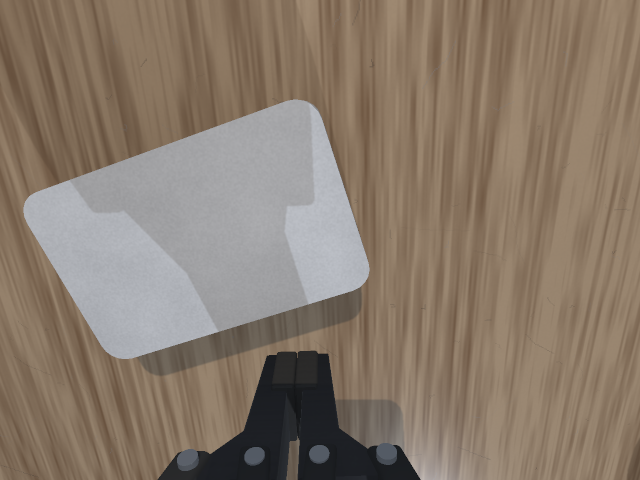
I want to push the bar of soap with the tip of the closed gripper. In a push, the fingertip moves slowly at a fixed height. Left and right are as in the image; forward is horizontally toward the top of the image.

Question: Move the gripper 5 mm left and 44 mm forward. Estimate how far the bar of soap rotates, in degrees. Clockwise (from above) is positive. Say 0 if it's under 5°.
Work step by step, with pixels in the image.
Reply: The push goes from [298, 376] to [278, 252].
In the image, it goes mostly up.
The center of mass is at [212, 230]. Projected to the push's height, it's at [209, 233].
The push's line passes right of the center of mass.
Pushing up, right of the center of mass, turns it counterclockwise.
Answer: -21
